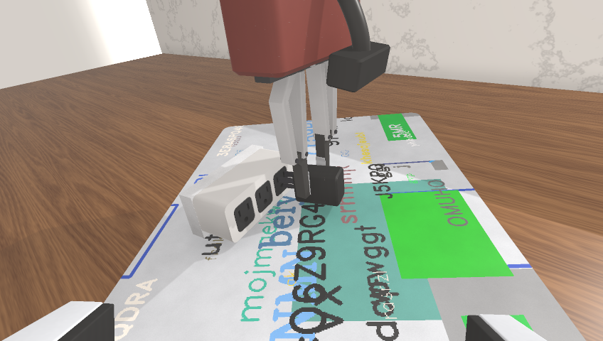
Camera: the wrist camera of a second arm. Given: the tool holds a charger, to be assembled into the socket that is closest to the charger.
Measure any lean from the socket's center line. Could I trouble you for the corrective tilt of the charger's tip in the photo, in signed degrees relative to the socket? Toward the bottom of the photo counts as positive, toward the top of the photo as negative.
-6°
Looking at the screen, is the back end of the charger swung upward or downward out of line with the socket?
upward
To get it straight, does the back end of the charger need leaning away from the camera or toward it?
Toward the camera
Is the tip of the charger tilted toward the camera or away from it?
toward
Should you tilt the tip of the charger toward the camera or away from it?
away
